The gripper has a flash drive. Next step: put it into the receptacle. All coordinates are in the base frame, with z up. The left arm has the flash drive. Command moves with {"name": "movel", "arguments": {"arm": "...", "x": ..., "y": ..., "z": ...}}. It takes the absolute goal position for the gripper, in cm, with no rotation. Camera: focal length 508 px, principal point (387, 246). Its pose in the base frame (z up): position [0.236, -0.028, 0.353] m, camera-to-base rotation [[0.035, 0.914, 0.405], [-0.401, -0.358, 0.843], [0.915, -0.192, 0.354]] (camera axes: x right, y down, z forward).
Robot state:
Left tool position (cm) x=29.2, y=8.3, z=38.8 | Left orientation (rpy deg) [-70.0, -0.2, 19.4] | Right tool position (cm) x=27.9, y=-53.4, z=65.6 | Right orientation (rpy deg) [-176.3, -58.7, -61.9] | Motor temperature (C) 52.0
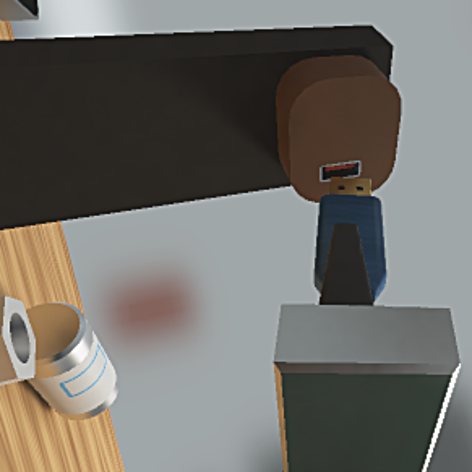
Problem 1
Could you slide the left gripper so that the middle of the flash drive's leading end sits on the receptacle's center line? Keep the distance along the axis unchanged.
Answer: {"name": "movel", "arguments": {"arm": "left", "x": 29.2, "y": 8.3, "z": 38.7}}
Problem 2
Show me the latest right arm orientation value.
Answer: [-176.3, -58.7, -61.9]
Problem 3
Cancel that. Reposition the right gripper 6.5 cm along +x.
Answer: {"name": "movel", "arguments": {"arm": "right", "x": 34.4, "y": -53.4, "z": 65.6}}
